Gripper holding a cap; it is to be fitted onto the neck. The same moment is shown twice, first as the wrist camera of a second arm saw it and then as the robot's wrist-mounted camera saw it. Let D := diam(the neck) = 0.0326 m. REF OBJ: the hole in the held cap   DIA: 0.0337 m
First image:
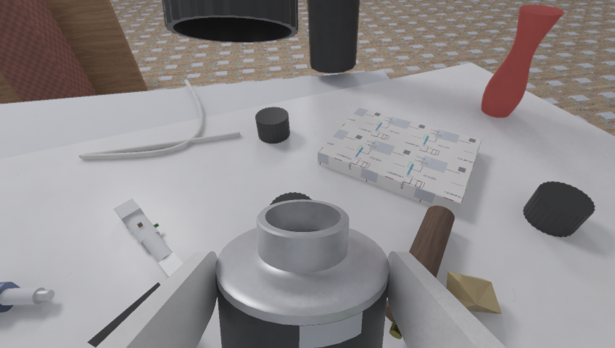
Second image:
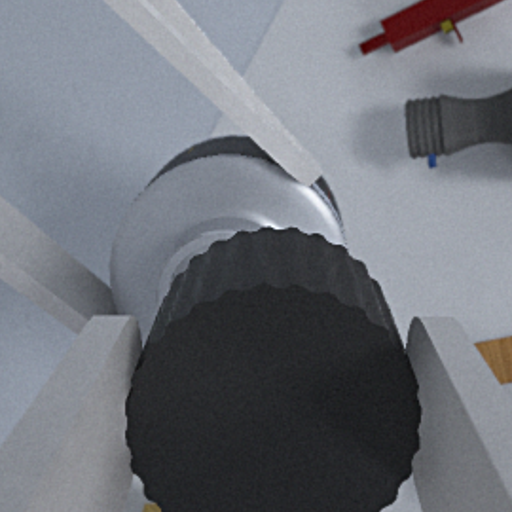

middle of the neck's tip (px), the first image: x=303, y=214
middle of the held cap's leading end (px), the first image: x=234, y=31
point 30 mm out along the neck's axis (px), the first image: x=303, y=129
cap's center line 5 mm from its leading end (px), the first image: x=233, y=13
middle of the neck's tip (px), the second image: x=224, y=297
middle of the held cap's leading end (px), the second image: x=275, y=340
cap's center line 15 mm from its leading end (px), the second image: x=274, y=385
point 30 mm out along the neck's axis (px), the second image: x=210, y=352
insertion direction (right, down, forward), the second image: [-0.02, -0.18, 0.98]
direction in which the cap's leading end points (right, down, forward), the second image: [-0.04, -0.17, 0.98]
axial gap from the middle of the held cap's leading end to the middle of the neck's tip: 58.9 mm
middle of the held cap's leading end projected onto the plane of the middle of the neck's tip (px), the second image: x=282, y=235
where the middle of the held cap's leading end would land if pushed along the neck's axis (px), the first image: x=244, y=215
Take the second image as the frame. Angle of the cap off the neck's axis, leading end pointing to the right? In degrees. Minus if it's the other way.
-1
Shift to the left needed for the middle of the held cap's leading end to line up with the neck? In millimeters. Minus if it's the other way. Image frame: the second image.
10.9
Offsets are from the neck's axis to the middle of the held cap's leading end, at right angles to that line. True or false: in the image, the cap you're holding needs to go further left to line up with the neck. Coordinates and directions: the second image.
True
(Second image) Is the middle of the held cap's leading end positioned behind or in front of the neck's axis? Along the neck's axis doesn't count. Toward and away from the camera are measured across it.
in front
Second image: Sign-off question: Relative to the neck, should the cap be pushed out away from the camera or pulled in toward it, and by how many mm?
Out away from the camera, 17.3 mm
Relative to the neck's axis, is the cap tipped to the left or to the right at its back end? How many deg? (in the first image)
left, 1 deg
